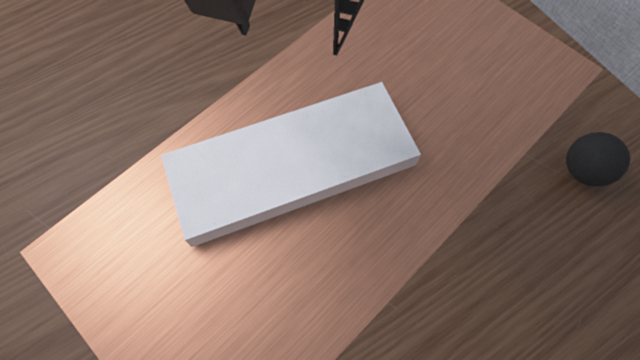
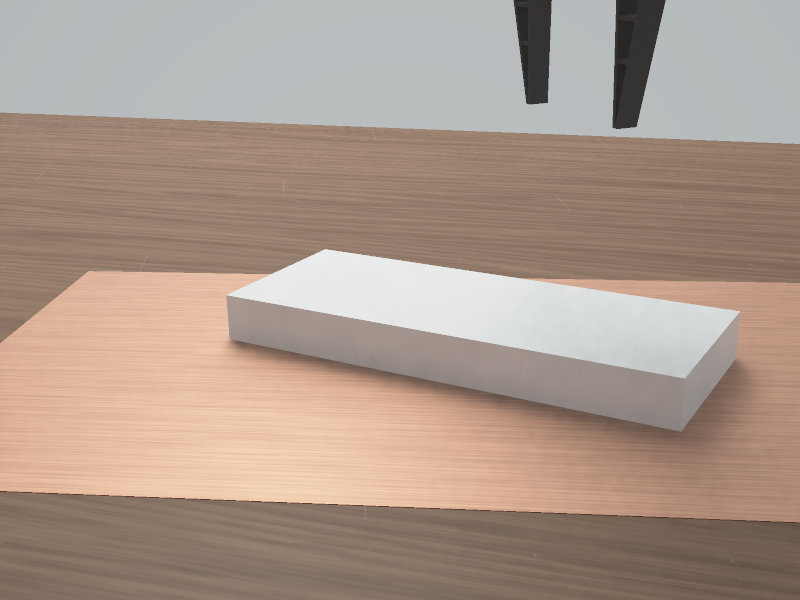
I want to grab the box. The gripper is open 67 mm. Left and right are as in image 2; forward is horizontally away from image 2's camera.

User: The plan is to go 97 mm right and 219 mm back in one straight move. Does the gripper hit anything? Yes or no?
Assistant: No
